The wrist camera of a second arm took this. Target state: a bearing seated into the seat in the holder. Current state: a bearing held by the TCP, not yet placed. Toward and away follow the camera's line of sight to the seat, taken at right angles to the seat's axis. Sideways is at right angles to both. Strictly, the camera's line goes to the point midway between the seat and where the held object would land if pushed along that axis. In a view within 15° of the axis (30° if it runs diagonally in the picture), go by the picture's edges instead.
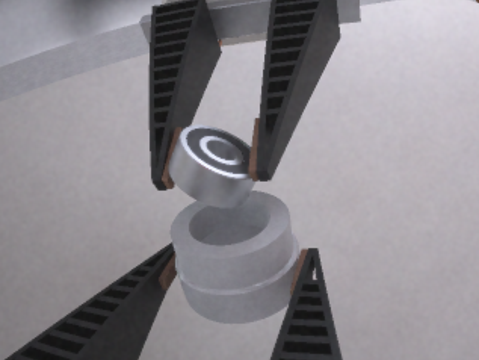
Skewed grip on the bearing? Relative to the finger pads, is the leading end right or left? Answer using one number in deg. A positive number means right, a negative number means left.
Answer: -35
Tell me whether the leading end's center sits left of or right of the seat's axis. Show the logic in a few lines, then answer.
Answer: Leading end at (209, 178), seat at (229, 220)
Gap along the axis ≈ 14.0 mm
Pushed straight in, it lands at (218, 220)
Its miss has a component of 10.8 px left
Scale that way ≈ 3.28 px/mm
Offset = 10.8 / 3.28 = 3.3 mm
=> left
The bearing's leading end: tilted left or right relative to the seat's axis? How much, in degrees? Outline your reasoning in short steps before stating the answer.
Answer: Leading end at (209, 178)
10 mm back along its center line: (221, 150)
If it were straight, that would be at (203, 146)
The difference has a component of 17.6 px right
At about 3.56 px/mm, that's 17.6 / 3.56 = 4.9 mm
Its tail end leans asin(4.9 / 10) = 29° that way, so its leading end points left
=> left, 29°
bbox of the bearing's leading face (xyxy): [168, 152, 248, 208]
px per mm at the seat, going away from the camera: 1.8
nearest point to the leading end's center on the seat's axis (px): (220, 178)
